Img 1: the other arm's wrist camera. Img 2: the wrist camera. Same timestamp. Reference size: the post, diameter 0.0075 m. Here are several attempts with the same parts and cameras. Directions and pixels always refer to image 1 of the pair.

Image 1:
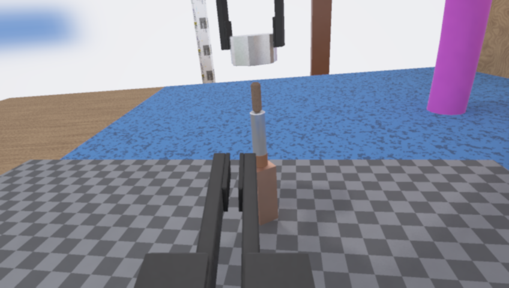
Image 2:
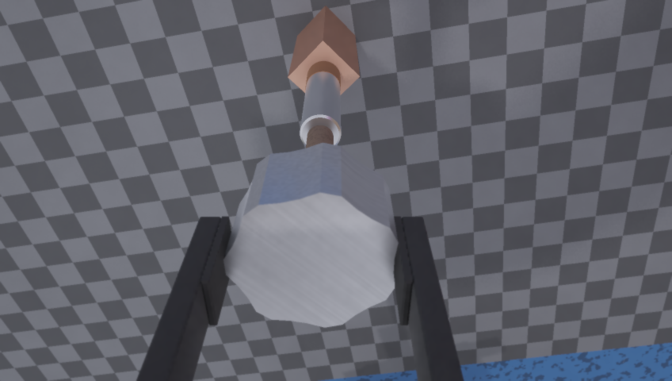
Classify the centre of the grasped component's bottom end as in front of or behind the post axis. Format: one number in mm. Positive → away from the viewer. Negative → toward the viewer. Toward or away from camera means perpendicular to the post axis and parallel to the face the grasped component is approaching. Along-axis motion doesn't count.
0.0
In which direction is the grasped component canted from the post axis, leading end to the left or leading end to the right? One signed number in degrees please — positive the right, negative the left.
0
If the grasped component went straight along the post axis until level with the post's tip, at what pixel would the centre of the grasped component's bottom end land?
(255, 82)
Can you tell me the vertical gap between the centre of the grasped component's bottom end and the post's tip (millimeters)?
14.2 mm

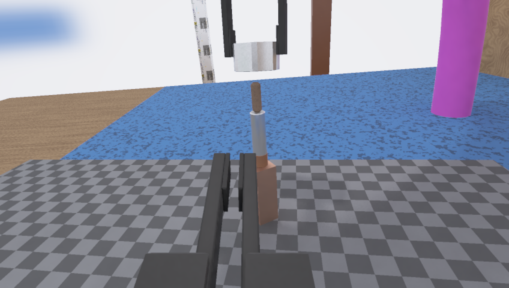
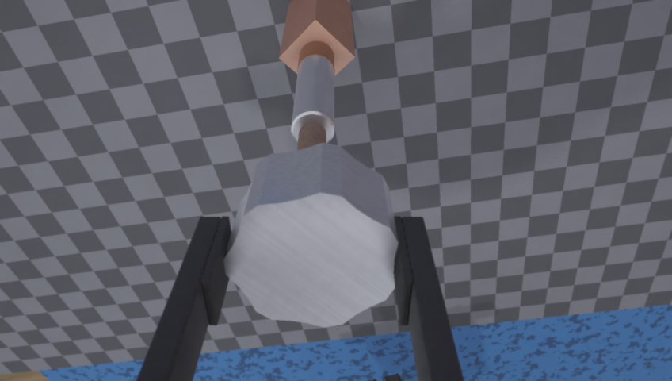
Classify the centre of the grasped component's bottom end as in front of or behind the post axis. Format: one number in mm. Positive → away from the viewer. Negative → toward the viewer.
-0.8
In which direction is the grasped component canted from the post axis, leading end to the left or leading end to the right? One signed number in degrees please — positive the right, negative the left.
-2
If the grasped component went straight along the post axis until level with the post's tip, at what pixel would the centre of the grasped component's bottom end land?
(257, 82)
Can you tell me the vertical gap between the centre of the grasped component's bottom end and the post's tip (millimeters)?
8.6 mm
